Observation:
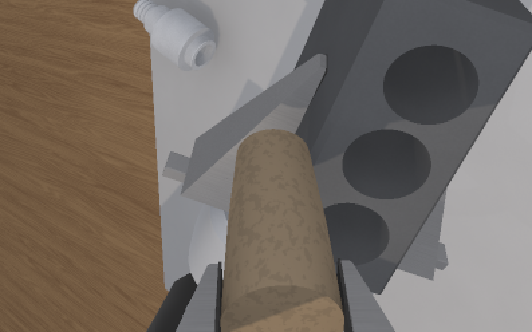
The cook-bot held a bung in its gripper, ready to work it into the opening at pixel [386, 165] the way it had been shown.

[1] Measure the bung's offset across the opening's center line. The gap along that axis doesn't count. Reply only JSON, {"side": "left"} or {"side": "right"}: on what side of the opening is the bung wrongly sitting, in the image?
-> {"side": "left"}

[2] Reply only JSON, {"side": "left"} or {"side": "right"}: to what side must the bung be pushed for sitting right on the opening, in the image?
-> {"side": "right"}

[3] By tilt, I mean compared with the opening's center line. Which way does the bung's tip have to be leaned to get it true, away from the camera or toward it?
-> Away

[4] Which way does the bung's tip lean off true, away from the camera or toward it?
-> Toward

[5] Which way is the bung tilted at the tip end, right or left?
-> Left

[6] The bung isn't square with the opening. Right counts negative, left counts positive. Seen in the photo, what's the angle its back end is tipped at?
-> -4°

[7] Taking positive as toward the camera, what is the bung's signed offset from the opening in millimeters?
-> +7.1 mm

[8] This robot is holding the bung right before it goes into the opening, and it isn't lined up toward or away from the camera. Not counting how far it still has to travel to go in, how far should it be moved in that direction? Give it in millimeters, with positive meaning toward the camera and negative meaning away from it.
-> -7.1 mm
